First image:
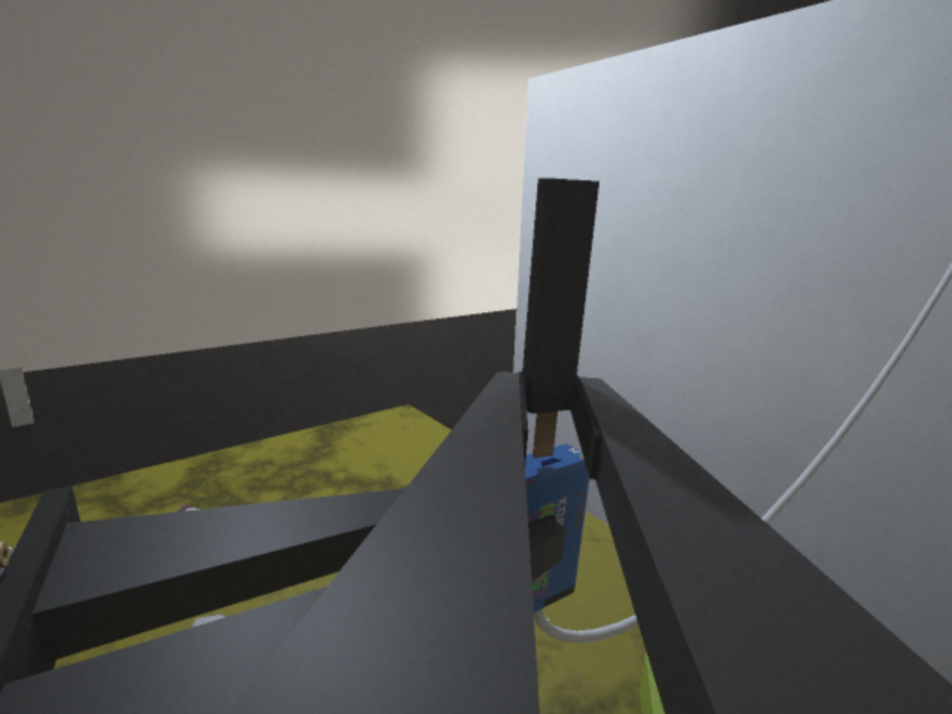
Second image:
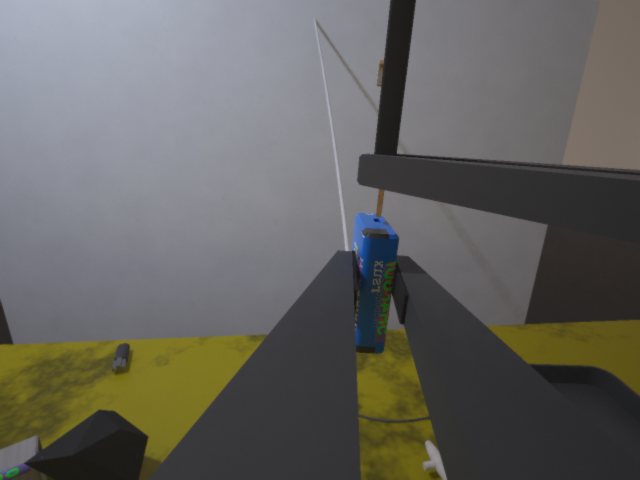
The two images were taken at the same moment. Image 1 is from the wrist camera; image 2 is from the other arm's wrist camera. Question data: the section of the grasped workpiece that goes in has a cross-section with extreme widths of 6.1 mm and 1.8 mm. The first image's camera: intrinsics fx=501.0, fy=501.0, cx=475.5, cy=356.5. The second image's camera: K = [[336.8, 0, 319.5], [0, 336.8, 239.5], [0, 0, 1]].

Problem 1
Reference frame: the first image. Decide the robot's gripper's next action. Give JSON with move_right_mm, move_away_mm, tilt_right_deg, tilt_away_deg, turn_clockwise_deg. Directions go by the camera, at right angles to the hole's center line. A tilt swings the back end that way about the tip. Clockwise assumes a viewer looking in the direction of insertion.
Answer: {"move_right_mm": 2.4, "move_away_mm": 2.0, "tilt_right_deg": 0, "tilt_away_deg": 0, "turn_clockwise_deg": -13}
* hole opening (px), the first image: (549, 461)
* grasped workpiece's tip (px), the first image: (541, 455)
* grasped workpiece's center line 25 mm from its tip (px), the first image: (550, 365)
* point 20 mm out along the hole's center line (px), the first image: (557, 392)
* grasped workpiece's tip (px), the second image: (378, 215)
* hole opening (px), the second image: (376, 220)
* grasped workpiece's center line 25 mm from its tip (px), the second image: (386, 144)
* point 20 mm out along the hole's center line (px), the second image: (383, 166)
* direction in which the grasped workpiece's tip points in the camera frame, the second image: [-0.06, 0.95, 0.30]
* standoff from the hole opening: 2.5 mm
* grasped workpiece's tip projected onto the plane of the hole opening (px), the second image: (377, 222)
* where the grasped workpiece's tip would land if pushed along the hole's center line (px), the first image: (540, 464)

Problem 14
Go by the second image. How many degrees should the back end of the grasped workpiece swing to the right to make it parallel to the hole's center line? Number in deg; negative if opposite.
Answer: 0
